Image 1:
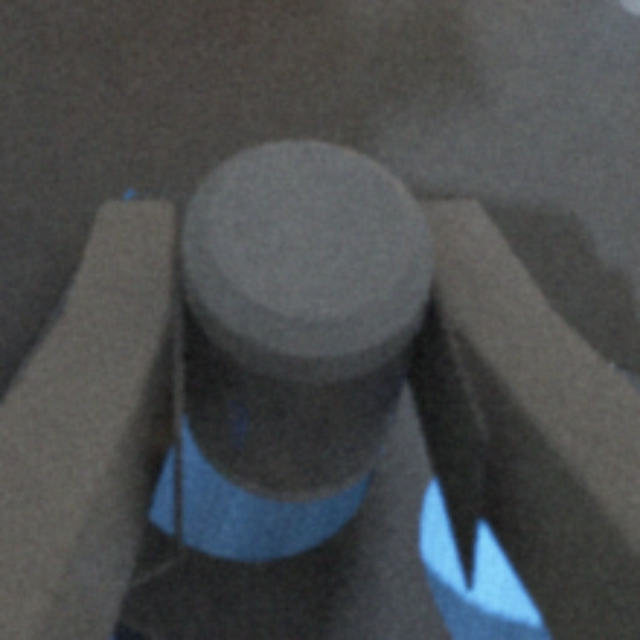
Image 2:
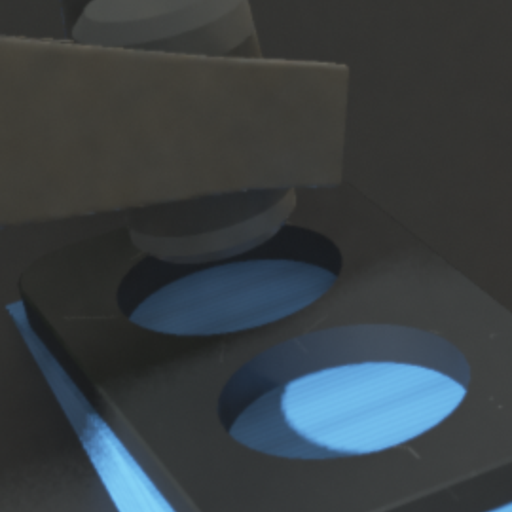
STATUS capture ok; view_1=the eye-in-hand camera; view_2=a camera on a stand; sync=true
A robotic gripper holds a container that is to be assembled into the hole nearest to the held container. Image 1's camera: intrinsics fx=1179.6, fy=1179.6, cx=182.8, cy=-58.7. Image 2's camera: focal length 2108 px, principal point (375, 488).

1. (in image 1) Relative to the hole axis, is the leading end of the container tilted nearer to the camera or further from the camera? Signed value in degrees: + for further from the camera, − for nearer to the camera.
+2
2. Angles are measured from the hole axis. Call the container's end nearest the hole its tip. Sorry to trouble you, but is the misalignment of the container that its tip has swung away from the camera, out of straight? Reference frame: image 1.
Yes
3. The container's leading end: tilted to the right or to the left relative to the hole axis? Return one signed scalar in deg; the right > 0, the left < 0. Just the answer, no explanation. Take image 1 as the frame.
+4
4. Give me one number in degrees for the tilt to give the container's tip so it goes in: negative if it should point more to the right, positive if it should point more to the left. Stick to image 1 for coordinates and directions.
+4°
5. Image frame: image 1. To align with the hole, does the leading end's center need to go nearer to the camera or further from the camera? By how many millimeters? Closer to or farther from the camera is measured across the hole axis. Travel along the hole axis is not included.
further, 2.0 mm
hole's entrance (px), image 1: (243, 413)
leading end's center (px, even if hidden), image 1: (286, 404)
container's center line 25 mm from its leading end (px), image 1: (305, 259)
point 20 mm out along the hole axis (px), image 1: (268, 310)
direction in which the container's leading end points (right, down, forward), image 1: [0.00, 0.74, 0.67]
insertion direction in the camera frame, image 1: [-0.08, 0.74, 0.66]
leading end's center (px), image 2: (217, 232)
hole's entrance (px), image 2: (229, 276)
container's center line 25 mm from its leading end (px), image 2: (165, 35)
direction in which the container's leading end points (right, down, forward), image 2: [0.20, 0.84, 0.50]
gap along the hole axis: 8.3 mm
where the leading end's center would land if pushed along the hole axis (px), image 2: (230, 293)
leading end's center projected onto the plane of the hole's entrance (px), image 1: (274, 444)
